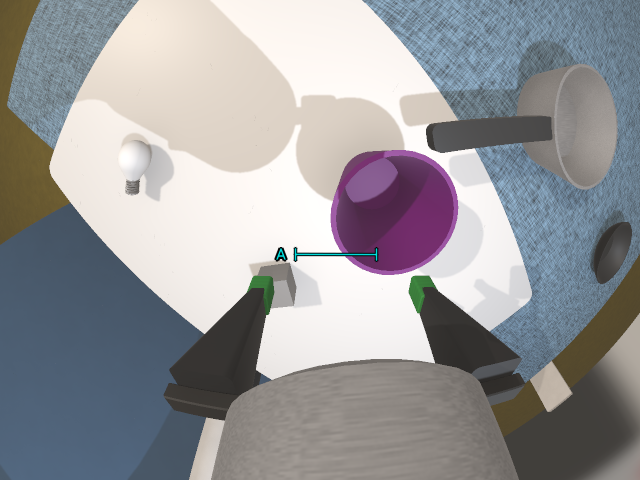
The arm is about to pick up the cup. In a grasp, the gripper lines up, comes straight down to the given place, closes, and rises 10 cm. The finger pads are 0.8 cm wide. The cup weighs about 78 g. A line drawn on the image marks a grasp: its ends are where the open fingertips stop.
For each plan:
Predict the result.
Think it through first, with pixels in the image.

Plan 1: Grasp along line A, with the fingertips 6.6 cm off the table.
Open fingertips: (295, 254) and (376, 254)
Way in: a finger hits the cup at (397, 269).
Answer: A finger hits the cup on the way in.
